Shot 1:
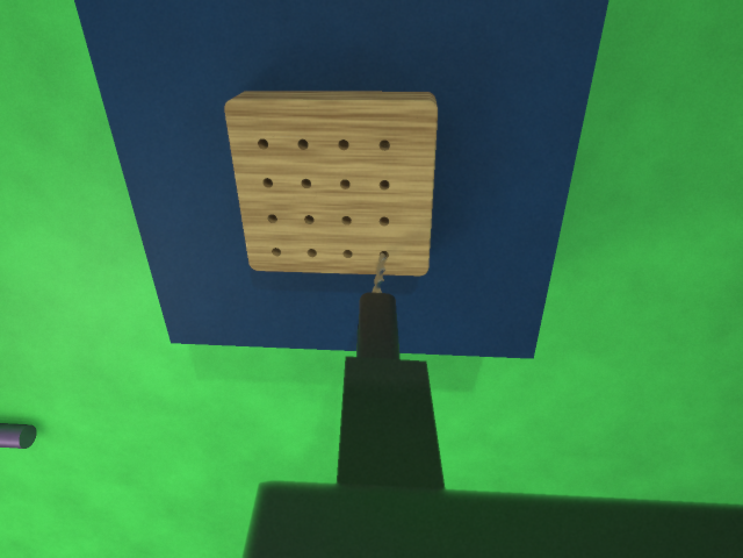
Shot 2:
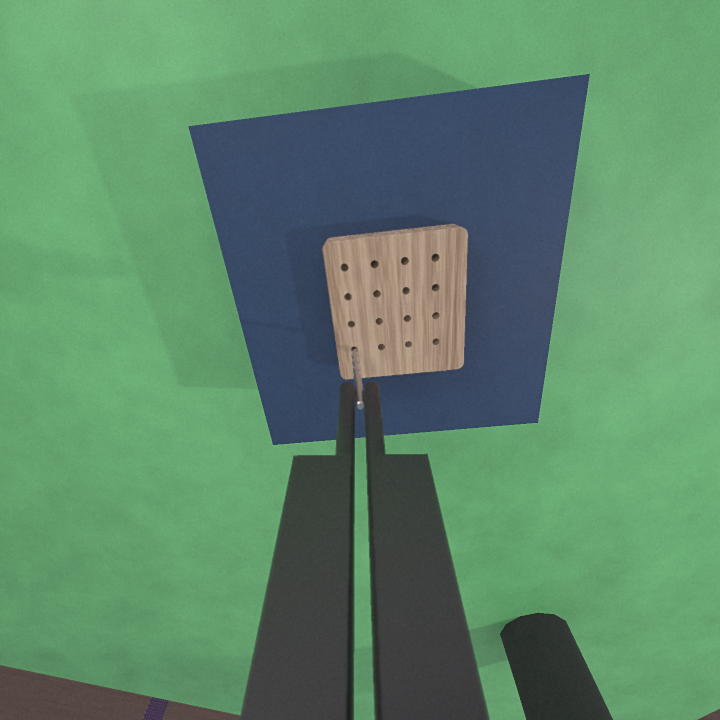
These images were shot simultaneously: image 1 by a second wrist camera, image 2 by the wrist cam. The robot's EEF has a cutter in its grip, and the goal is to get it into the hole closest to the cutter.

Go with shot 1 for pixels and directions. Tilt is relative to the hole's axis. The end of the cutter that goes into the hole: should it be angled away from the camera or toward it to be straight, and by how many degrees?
Toward the camera, 3°

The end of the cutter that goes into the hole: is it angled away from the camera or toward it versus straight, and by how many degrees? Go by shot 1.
Away from the camera, 3°
